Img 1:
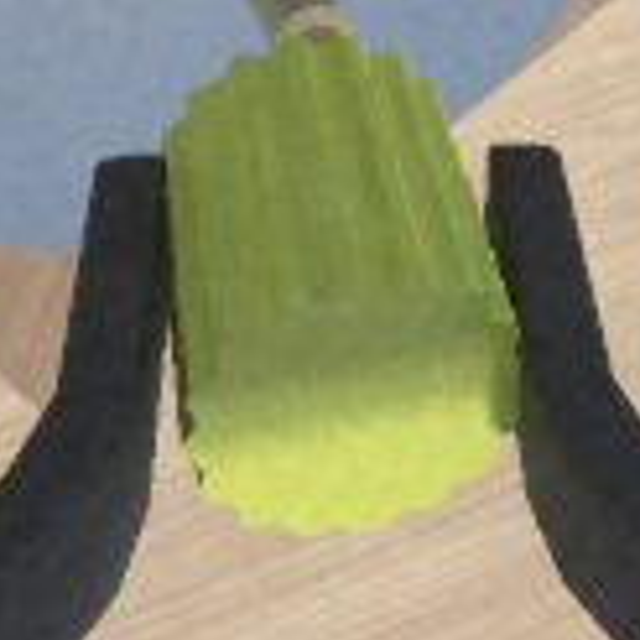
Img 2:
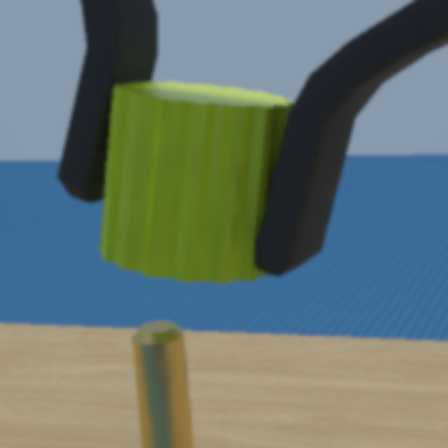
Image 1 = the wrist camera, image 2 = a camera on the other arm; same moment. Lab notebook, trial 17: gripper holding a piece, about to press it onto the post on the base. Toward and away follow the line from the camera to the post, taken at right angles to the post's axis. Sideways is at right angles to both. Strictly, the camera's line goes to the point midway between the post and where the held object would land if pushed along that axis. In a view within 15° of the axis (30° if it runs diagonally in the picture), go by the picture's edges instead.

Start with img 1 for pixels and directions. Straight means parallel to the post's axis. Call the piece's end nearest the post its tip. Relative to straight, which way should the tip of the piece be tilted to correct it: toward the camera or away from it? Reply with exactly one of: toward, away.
away
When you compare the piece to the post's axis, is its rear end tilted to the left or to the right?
Left
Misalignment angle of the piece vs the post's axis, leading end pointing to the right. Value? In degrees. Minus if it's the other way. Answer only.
10
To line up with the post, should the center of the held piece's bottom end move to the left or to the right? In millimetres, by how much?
4.2 mm right
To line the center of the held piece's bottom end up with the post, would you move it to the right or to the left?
Right
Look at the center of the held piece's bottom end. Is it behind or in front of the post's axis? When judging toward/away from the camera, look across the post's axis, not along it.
Behind
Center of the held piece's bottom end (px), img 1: (303, 153)
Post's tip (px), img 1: (316, 49)
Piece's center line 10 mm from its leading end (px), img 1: (330, 272)
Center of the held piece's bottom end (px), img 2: (188, 259)
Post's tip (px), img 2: (157, 326)
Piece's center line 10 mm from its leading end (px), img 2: (196, 174)
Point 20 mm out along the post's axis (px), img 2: (141, 157)
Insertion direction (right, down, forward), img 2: [0.09, 0.99, 0.07]
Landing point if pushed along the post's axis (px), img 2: (194, 321)
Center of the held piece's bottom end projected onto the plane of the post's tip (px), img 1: (273, 88)
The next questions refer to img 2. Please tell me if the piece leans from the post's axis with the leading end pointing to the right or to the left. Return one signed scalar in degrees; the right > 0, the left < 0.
-10
